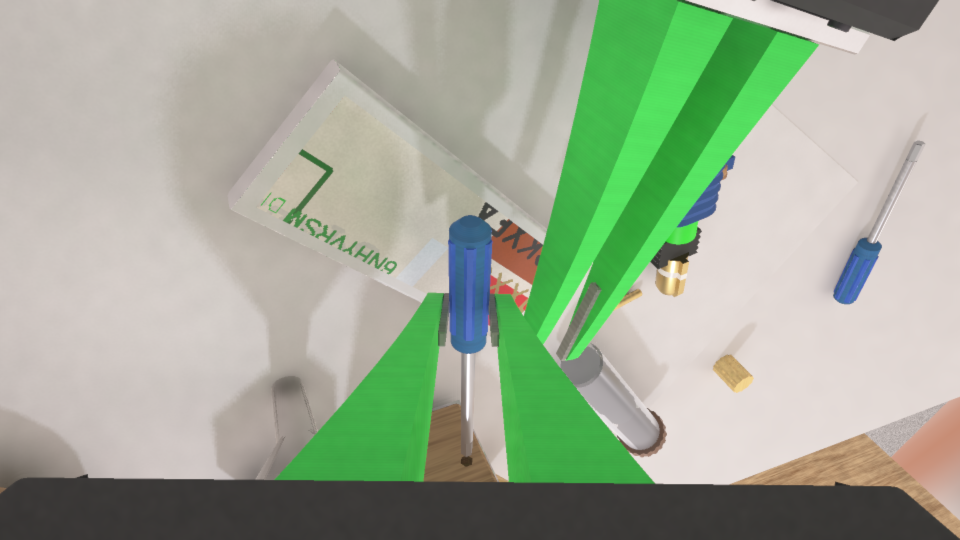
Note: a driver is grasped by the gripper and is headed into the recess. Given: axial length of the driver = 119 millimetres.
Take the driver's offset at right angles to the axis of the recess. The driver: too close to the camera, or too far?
Too far
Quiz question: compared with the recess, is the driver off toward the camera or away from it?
Away from it
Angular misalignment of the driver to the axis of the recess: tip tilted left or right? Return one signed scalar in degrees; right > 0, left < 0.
0
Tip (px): (466, 452)
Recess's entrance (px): (466, 461)
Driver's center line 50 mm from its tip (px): (467, 376)
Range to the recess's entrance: 24.7 cm
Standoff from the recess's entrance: 3.3 mm
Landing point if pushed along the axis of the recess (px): (466, 456)
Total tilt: 0°
